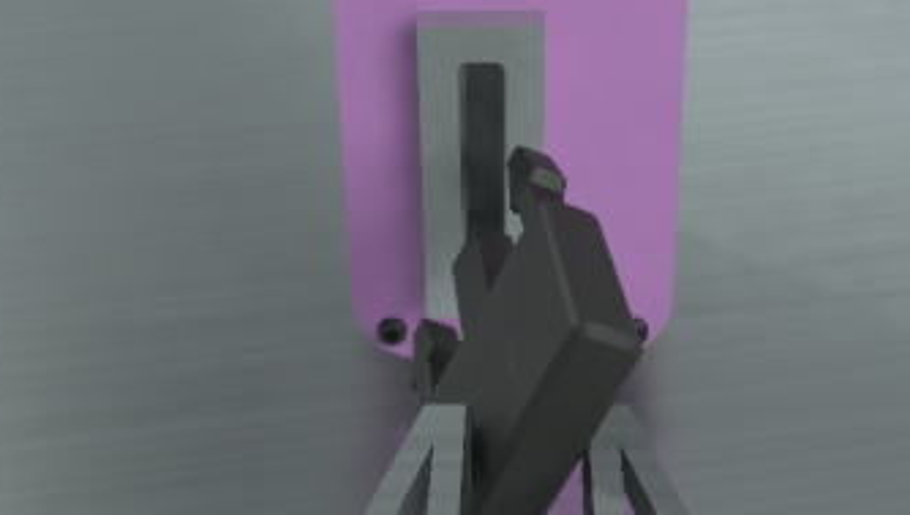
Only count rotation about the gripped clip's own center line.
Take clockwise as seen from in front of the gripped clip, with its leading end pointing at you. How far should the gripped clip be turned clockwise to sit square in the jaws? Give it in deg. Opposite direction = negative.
27

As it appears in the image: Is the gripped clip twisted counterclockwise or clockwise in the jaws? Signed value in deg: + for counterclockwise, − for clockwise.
-27
